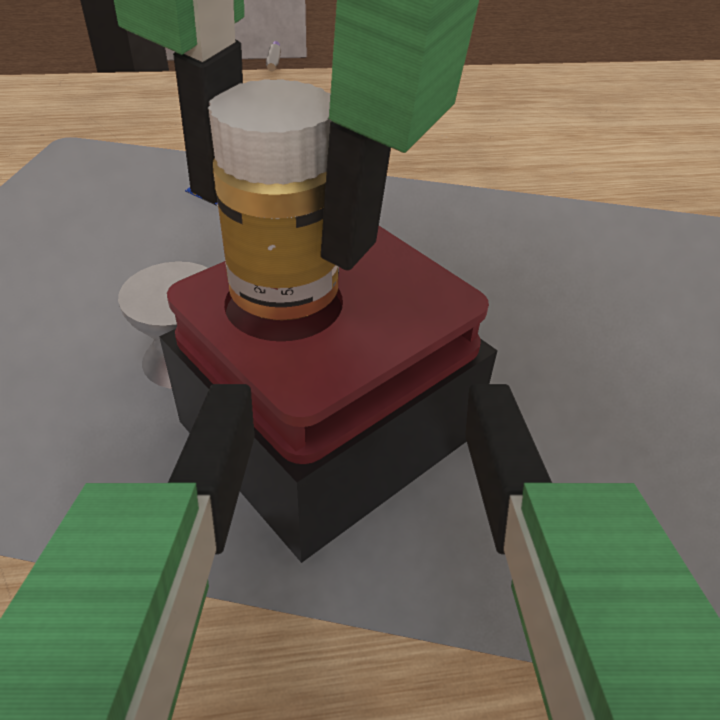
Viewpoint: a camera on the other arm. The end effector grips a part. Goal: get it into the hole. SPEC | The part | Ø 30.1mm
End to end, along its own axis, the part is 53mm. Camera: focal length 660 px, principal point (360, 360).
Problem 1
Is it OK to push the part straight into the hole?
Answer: Yes. It's lined up and straight, so push it straight in.

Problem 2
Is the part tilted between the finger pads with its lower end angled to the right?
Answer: Yes
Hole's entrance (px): (284, 301)
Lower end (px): (284, 289)
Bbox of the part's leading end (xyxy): [237, 262, 331, 320]
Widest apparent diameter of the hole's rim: 118 px
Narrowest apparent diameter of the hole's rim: 74 px
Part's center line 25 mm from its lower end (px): (279, 211)
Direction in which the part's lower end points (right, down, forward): [-0.03, 0.72, 0.69]
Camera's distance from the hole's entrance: 18.8 cm
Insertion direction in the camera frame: [-0.03, 0.72, 0.70]

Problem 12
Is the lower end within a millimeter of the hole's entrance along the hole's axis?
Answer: No
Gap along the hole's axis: 3.4 mm
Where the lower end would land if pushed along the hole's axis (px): (285, 299)
